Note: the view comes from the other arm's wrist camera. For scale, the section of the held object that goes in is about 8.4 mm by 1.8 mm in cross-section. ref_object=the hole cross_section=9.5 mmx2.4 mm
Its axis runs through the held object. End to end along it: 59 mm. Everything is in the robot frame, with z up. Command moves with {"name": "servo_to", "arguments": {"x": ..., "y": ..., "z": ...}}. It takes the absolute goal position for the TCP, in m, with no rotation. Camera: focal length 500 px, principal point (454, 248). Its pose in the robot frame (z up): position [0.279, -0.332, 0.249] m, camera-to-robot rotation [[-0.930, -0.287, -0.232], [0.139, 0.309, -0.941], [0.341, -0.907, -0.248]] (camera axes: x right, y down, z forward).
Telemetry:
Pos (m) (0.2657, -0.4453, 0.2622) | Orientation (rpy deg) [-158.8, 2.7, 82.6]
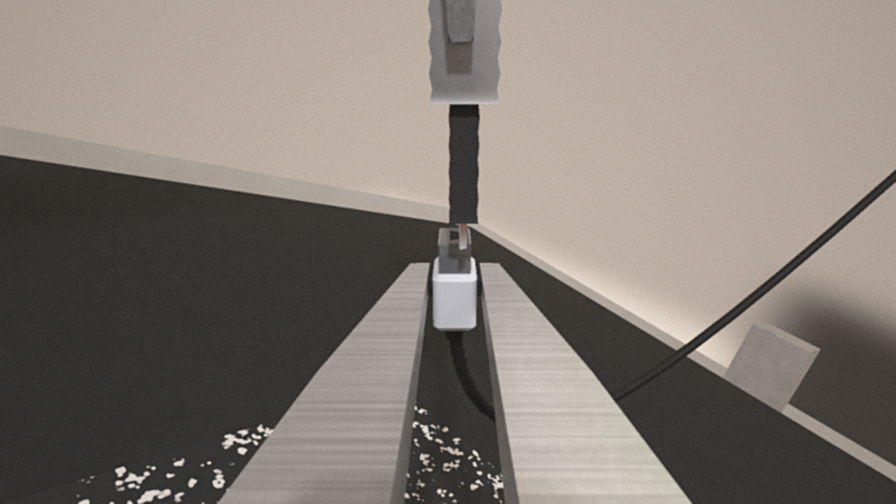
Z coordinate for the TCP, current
0.2622
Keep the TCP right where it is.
{"name": "servo_to", "arguments": {"x": 0.2657, "y": -0.4453, "z": 0.2622}}
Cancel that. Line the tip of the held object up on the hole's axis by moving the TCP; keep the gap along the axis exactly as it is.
{"name": "servo_to", "arguments": {"x": 0.2660, "y": -0.4572, "z": 0.2621}}
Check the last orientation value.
[-158.8, 2.7, 82.6]
